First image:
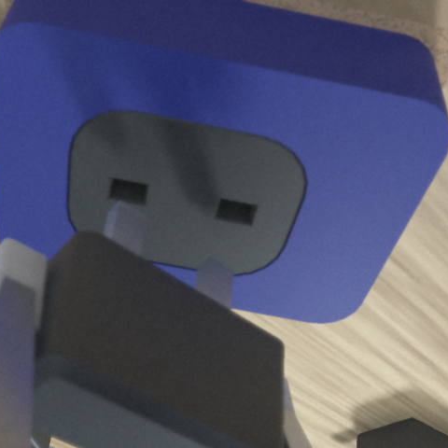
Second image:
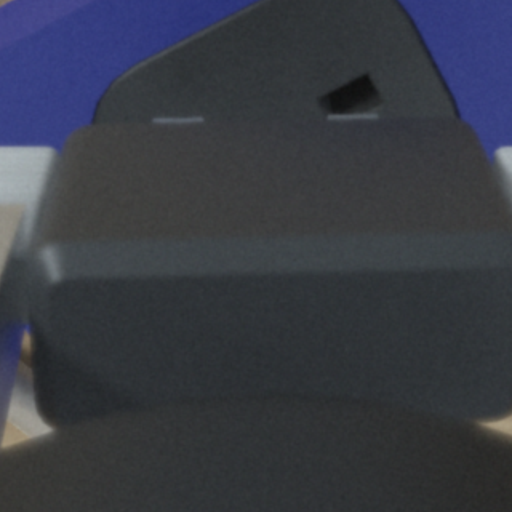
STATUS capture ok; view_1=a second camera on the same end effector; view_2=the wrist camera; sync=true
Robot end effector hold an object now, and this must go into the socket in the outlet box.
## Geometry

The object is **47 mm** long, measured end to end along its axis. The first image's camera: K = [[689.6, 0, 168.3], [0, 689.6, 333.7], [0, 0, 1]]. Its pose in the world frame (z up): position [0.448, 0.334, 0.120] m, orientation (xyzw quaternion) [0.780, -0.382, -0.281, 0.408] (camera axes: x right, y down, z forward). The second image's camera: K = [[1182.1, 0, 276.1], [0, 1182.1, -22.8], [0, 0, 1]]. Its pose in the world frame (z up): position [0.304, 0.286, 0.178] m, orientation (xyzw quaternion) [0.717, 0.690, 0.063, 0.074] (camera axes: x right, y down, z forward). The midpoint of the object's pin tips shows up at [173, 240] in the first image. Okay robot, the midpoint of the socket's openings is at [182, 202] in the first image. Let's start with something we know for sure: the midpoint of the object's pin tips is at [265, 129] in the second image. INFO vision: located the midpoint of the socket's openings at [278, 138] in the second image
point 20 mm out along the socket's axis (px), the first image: [171, 273]
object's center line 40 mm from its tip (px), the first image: [148, 411]
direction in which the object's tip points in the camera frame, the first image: [0.11, -0.78, 0.61]
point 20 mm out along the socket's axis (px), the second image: [288, 214]
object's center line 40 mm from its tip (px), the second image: [281, 306]
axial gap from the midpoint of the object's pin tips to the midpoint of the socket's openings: 6.3 mm
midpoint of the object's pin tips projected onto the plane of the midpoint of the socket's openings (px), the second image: [263, 108]
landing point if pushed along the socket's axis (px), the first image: [176, 219]

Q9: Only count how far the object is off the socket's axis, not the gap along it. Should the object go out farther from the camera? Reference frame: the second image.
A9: Yes

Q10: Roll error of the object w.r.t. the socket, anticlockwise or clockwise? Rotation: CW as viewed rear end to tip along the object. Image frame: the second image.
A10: clockwise

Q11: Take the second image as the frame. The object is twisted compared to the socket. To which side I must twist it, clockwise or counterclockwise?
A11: Counterclockwise

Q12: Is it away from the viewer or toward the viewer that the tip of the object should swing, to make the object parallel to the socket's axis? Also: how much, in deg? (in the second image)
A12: toward, 1 deg

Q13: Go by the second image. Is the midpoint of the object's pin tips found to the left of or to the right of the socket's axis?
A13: left
